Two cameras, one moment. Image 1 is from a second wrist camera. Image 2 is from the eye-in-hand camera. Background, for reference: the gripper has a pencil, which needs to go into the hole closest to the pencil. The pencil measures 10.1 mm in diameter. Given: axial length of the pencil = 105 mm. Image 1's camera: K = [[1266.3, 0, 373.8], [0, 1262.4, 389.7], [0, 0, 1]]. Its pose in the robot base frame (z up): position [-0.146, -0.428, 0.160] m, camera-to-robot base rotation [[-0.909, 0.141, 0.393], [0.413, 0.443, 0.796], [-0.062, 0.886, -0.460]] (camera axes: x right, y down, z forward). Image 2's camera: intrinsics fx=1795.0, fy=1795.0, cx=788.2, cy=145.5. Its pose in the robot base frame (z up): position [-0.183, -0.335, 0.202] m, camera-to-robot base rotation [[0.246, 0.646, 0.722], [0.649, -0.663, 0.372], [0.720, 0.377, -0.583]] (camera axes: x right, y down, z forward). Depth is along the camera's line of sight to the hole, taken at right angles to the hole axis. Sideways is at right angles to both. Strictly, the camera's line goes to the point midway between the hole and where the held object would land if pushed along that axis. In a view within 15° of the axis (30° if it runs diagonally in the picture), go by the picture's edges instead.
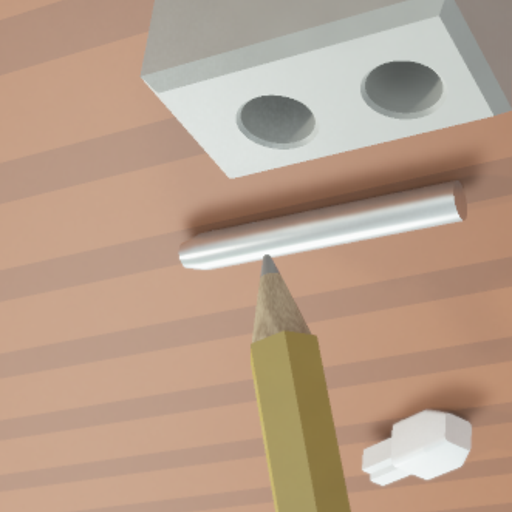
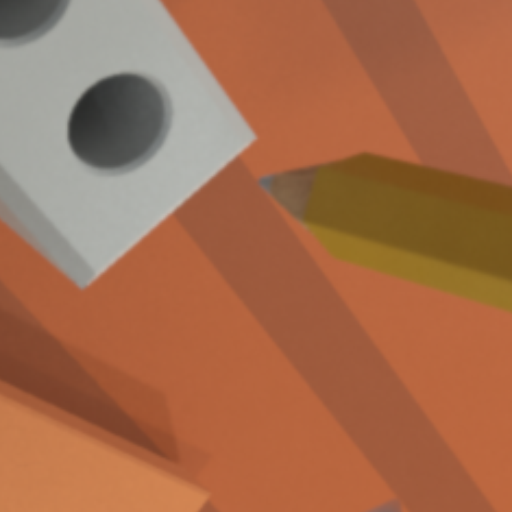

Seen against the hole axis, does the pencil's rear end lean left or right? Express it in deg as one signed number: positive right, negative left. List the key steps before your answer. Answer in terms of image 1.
Leading end at (266, 256)
30 mm back along its center line: (303, 458)
If it were straight, that would be at (242, 456)
The difference has a component of 60.5 px right
At about 8.0 px/mm, that's 60.5 / 8.0 = 7.6 mm
Its rear end leans asin(7.6 / 30) = 15° that way, so its leading end points left
Answer: +15
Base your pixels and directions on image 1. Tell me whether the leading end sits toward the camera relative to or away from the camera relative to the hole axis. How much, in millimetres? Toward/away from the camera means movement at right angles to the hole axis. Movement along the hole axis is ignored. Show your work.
Image 1: leading end at (266, 256), hole at (277, 123)
Image 2: leading end at (262, 181), hole at (119, 123)
Let g be the gap along the axis, d the offset away from image 1's camera, and s the offset to the right in image 1
s ≈ 0.7 mm
In image 1 it looks 17.8 mm out along the axis: 0.78 g + 0.63 d = 17.8
In image 2 it looks -3.6 mm across the axis (down is positive): -0.7 d - 0.71 s = -3.6
Solving: g = 19.2 mm, d = 4.4 mm
Answer: away, 4.4 mm
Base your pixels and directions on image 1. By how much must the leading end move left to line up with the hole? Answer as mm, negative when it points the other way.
+0.7
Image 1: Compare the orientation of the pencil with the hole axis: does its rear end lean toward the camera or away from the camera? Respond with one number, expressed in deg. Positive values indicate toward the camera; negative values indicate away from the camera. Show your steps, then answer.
If it were straight, the pencil would be seen about 57° from end-on
It's seen about 59° from end-on
Its rear end leans 59 - 57 = 2° away from the camera, so its leading end points toward the camera
Answer: -2
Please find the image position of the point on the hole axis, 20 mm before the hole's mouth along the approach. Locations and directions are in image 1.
(262, 242)
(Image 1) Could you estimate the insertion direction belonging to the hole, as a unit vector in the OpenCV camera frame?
[0.06, -0.89, 0.46]
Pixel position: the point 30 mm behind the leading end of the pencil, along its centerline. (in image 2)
(455, 233)
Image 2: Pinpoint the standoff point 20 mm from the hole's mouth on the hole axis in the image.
(225, 201)
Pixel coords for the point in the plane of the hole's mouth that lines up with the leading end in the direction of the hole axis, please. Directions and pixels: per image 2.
(159, 108)
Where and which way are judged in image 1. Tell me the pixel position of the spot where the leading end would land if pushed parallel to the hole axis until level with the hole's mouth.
(280, 143)
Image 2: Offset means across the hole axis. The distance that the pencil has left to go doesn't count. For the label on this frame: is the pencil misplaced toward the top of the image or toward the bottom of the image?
Top
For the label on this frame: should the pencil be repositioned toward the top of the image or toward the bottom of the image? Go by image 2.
Bottom
